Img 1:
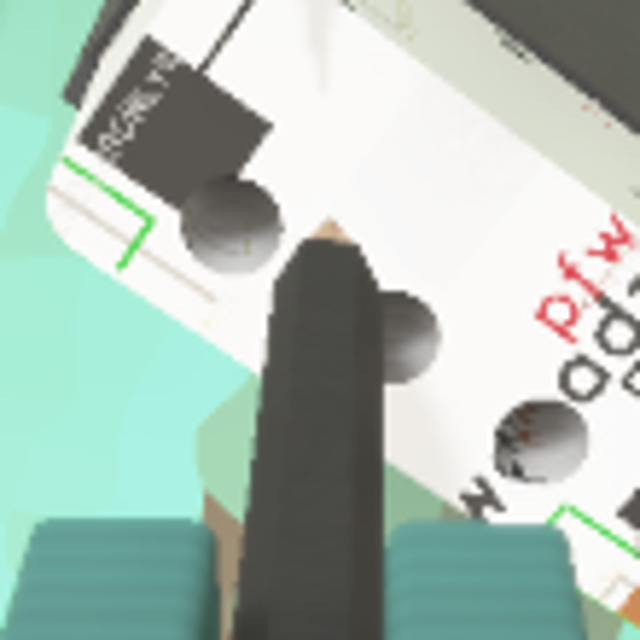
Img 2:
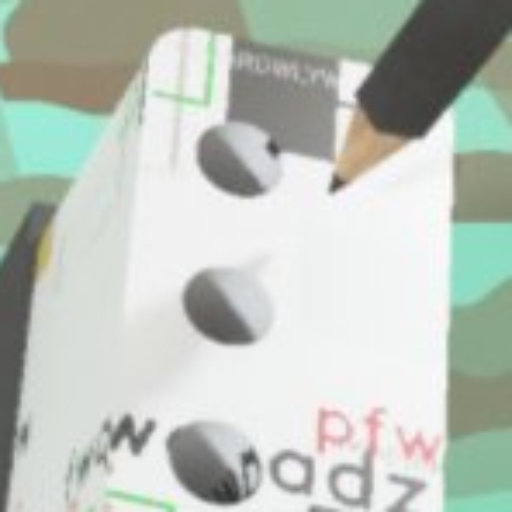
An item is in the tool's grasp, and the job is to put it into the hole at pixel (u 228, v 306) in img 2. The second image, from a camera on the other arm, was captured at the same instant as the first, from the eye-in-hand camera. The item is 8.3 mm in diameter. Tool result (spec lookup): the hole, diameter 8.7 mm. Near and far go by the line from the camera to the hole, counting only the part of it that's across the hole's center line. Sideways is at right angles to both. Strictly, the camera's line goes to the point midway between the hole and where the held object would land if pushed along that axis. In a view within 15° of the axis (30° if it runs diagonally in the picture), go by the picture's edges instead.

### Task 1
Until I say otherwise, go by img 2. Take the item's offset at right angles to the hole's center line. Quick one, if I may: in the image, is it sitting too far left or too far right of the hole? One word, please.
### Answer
right
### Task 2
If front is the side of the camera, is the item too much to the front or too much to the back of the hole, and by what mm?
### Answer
Too much to the back, 13.1 mm.
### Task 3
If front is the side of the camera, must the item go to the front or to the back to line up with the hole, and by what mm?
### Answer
To the front, 13.1 mm.
